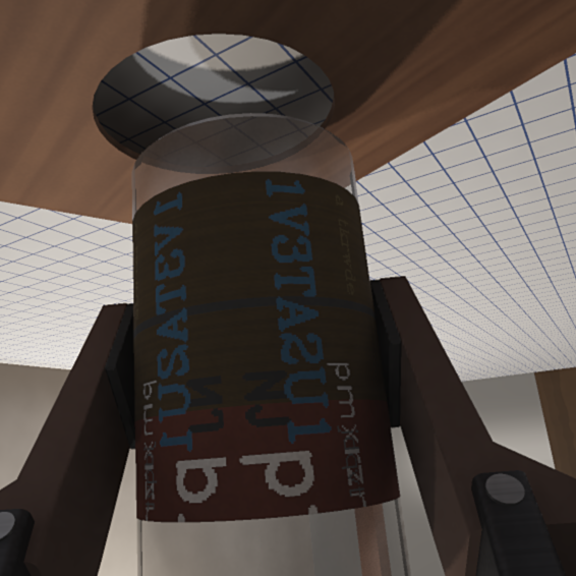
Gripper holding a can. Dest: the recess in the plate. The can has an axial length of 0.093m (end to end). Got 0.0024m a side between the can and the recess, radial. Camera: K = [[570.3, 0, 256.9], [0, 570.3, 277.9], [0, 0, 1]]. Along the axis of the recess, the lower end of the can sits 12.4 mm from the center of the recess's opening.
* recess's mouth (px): [215, 117]
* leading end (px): [242, 170]
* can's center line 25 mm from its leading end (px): [250, 270]
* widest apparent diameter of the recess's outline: 242 px
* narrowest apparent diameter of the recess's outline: 139 px
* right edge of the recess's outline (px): [333, 110]
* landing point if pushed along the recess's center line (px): [239, 125]
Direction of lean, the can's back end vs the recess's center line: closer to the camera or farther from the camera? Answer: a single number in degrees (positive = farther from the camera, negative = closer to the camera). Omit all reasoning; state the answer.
0
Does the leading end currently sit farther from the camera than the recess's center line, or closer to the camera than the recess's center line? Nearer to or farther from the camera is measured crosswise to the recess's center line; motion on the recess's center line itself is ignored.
farther
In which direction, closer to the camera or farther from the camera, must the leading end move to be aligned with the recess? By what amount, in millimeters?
3.8 mm closer
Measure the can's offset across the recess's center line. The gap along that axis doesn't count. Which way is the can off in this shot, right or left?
It's off to the right.
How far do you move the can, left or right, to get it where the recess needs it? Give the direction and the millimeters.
5.5 mm left
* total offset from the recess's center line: 6.6 mm
